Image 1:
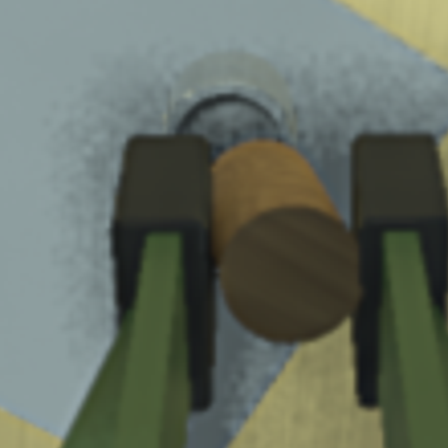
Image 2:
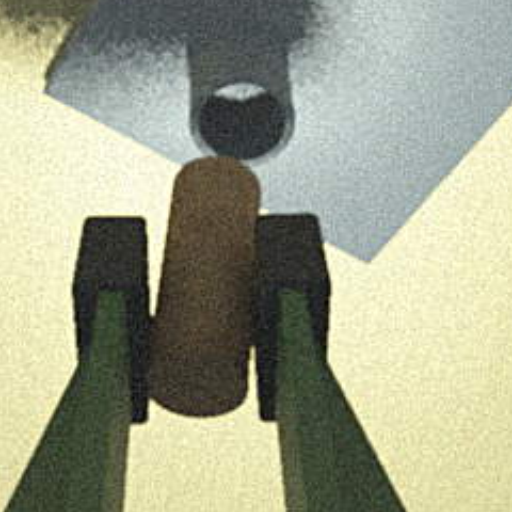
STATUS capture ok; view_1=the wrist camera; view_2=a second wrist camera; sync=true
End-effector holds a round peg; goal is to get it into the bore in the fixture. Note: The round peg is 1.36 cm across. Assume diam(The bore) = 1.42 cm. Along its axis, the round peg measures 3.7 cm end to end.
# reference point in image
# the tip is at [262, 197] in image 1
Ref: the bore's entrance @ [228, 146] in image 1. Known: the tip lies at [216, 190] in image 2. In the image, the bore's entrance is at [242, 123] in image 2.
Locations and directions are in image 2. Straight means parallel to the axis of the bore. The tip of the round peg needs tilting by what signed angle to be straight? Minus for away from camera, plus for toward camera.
-9°
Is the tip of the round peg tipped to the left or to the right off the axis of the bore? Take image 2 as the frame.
Right
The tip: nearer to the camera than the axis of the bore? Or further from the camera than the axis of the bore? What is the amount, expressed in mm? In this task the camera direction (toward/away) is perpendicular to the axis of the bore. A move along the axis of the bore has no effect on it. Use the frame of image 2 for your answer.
Further, 0.1 mm
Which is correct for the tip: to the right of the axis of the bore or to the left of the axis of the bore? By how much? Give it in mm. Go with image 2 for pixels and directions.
Left, 4.5 mm
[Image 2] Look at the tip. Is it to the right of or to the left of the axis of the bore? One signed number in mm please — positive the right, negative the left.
-4.5
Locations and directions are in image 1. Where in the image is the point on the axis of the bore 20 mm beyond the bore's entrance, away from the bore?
[223, 202]
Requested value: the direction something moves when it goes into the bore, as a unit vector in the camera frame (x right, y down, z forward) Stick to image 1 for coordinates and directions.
[-0.03, -0.41, 0.91]
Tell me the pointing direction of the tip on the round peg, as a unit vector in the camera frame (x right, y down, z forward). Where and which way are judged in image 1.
[-0.12, -0.25, 0.96]
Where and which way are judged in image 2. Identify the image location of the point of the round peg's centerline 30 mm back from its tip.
[200, 345]
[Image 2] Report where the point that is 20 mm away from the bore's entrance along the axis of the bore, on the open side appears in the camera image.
[247, 191]
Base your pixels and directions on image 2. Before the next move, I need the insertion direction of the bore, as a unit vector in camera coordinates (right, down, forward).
[-0.03, -0.64, 0.77]
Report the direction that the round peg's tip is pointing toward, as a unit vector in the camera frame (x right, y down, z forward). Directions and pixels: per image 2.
[0.06, -0.76, 0.65]
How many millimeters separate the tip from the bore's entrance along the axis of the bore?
19.1 mm
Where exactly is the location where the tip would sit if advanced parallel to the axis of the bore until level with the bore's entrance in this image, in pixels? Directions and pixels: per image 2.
[214, 125]
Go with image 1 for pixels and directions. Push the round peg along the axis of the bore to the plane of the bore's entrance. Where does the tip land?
[263, 143]
